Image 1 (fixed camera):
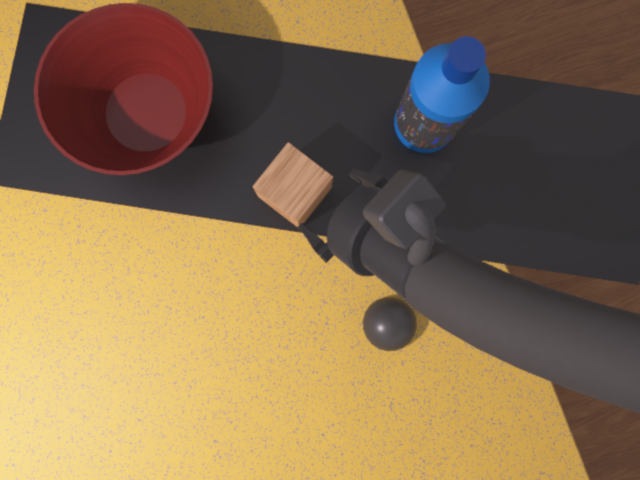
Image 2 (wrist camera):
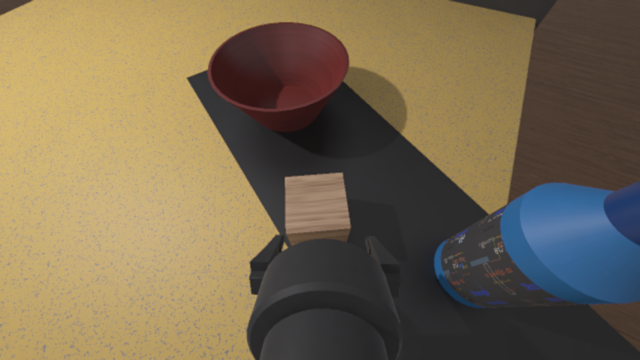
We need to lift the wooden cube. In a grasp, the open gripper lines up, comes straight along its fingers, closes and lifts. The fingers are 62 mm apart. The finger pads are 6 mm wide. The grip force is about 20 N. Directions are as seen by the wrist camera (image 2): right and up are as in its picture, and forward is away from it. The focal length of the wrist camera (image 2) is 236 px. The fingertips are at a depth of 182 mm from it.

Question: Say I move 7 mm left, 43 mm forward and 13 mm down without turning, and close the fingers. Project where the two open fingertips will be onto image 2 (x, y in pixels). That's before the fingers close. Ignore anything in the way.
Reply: (283, 239) and (348, 240)

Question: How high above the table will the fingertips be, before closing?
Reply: 22 mm

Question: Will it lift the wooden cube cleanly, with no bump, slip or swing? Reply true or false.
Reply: false

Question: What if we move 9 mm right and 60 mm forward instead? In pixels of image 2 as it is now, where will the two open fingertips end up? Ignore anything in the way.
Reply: (302, 223) and (363, 224)

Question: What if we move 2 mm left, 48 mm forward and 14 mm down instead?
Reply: (289, 239) and (353, 240)

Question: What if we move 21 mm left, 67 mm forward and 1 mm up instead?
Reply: (274, 221) and (332, 222)

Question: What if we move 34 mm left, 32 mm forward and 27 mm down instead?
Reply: (252, 258) and (320, 259)

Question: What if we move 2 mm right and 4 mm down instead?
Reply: (287, 243) and (368, 244)

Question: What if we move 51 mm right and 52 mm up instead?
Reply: (350, 170) and (431, 171)

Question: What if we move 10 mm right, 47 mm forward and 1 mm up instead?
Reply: (302, 224) and (366, 225)
